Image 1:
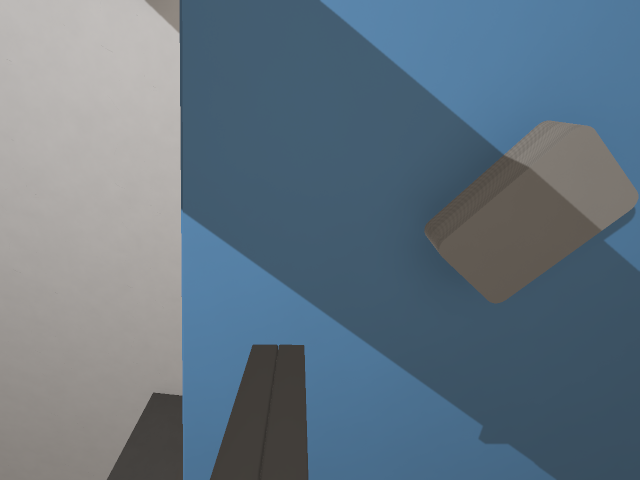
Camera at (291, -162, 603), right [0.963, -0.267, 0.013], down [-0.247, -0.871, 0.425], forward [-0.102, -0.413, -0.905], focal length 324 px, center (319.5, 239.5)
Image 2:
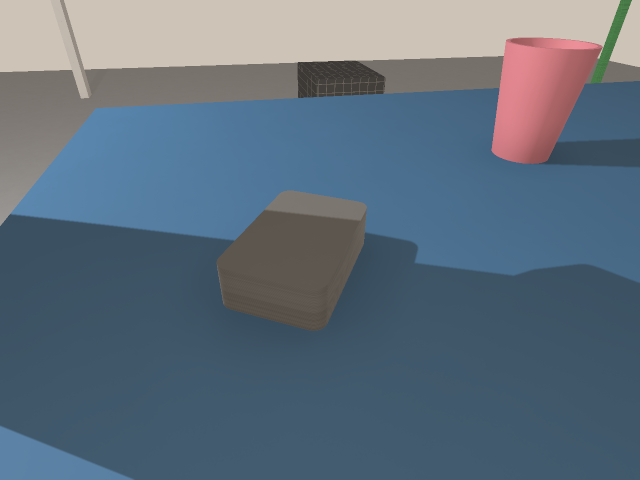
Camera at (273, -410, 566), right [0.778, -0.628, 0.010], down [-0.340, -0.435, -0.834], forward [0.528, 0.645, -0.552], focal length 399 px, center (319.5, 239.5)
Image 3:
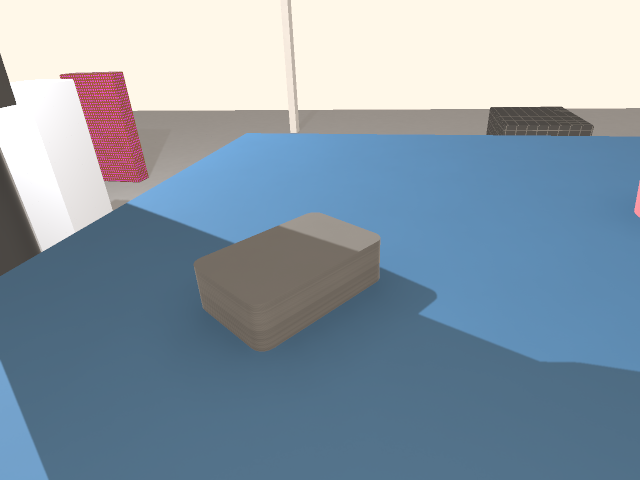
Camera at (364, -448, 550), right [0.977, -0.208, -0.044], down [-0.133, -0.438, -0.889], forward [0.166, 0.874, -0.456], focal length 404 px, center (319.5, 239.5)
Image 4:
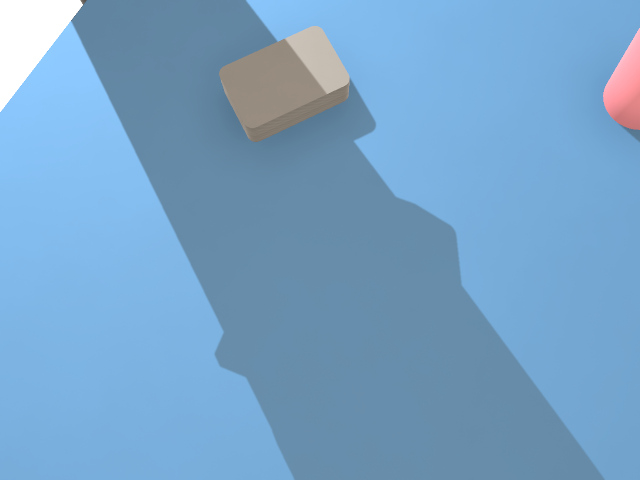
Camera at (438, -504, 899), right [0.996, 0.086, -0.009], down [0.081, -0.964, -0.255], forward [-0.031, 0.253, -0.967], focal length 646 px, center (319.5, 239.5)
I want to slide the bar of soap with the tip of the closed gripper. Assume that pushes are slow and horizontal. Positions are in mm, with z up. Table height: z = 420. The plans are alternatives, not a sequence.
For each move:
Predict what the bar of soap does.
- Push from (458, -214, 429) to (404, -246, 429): It slides along with almost no turn.
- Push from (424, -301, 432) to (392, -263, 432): It slides along with almost no turn.
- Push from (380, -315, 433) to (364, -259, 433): It slides, and turns clockwise by about 40° (seen from above).
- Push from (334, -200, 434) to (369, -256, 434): It slides, and turns counterclockwise by about 20° (seen from above).
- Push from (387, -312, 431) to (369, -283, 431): It slides, and turns clockwise by about 20° (seen from above).
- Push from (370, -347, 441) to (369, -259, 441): It slides, and turns clockwise by about 30° (seen from above).
